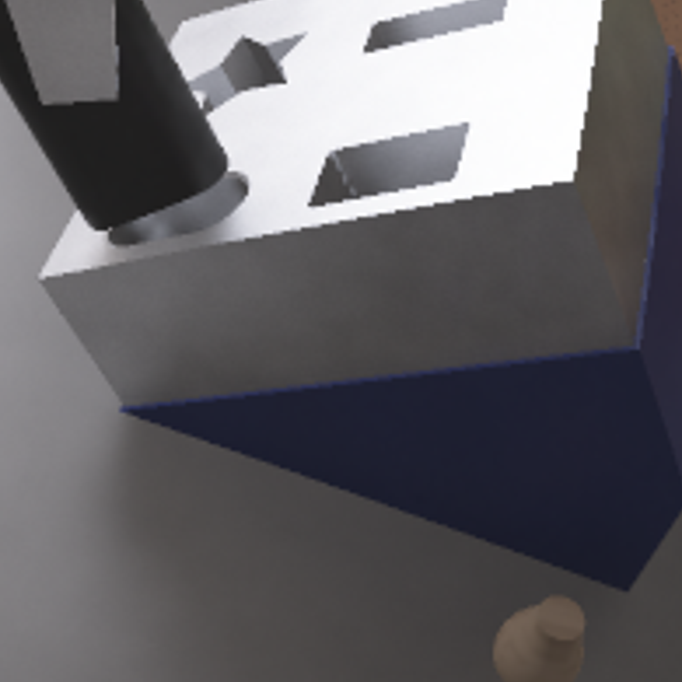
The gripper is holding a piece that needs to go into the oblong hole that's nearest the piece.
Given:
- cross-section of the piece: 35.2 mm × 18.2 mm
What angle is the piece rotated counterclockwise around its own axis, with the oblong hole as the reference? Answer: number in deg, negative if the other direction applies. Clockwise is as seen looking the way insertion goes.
+19

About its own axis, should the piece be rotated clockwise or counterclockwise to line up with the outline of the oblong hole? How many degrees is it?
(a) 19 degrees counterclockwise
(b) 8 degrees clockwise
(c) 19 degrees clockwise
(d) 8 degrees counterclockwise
c

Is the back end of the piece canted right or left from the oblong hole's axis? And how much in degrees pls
2 degrees right

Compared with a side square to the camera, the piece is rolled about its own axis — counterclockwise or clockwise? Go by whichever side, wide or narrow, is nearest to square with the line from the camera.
Clockwise
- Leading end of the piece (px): (157, 191)
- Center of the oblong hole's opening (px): (174, 209)
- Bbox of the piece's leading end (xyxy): [87, 152, 228, 230]
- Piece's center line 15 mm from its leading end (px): (126, 136)
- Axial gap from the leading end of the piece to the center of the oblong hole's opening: 0.6 cm
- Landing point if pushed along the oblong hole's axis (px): (169, 211)
